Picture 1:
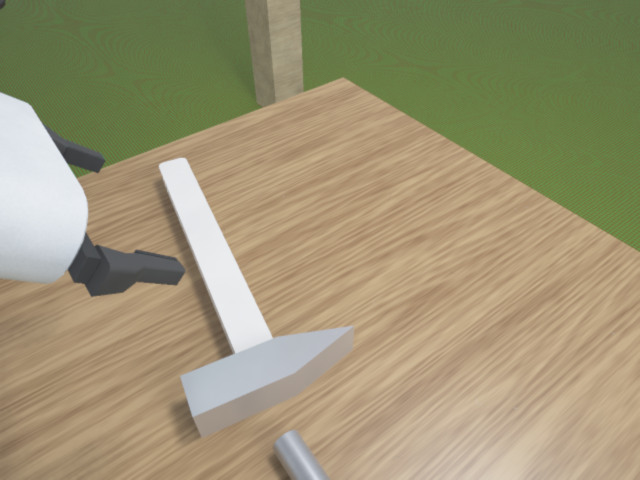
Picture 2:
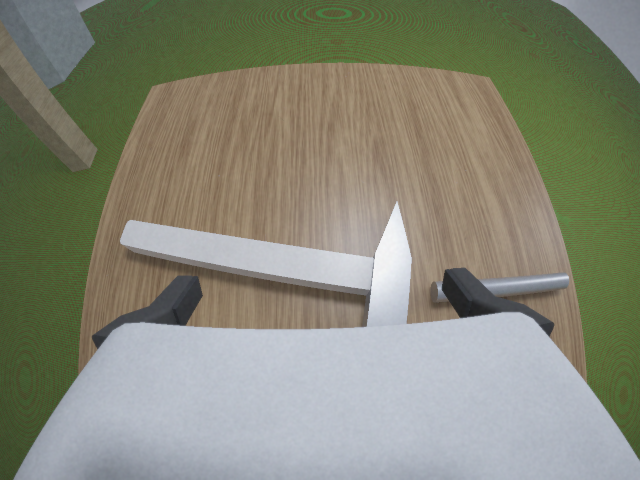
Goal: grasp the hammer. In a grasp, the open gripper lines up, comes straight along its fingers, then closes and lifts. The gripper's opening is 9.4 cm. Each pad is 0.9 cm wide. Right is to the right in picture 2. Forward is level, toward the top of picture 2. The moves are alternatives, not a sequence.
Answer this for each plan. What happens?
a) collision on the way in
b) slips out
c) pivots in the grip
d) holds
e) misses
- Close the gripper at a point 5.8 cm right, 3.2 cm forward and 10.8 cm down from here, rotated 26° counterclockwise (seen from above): b
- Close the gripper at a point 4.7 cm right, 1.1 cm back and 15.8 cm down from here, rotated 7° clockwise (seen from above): a
